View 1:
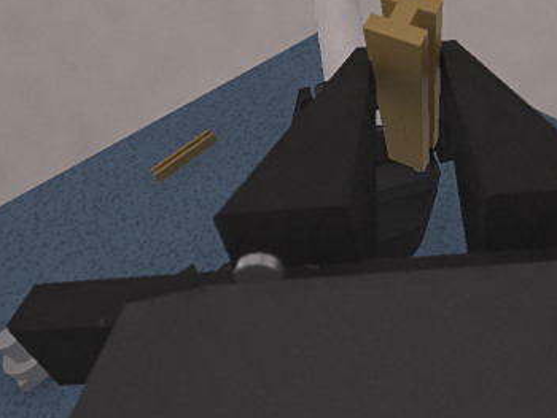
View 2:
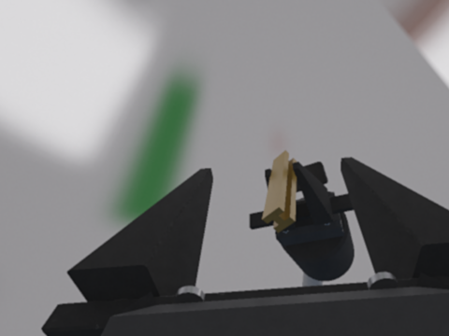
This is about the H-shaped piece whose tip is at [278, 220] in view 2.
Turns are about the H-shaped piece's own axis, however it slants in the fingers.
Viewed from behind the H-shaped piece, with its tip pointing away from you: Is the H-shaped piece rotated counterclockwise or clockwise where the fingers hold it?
Clockwise
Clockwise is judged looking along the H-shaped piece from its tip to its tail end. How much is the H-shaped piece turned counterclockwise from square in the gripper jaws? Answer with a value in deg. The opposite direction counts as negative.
27
